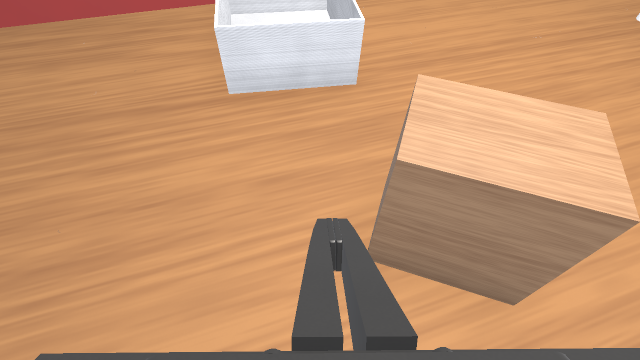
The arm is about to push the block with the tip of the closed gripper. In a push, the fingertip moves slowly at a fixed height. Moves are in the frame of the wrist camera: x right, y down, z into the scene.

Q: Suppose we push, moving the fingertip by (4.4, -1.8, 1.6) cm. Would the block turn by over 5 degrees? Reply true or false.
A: true

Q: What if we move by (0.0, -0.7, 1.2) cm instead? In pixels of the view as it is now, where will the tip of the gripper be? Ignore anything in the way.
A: (330, 212)

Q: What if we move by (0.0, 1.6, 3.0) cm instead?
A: (329, 253)
